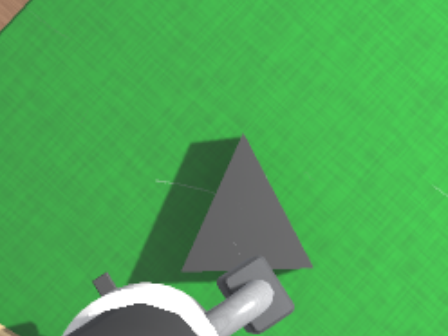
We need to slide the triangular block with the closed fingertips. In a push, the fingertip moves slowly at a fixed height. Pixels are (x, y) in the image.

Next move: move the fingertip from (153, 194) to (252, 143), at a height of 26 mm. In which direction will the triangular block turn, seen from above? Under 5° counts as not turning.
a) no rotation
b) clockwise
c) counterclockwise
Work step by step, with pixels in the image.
In the image, it goes mostly right.
The center of mass is at (245, 223).
The push's line passes above the center of mass.
Pushing right, above the center of mass, turns it clockwise.
Answer: b
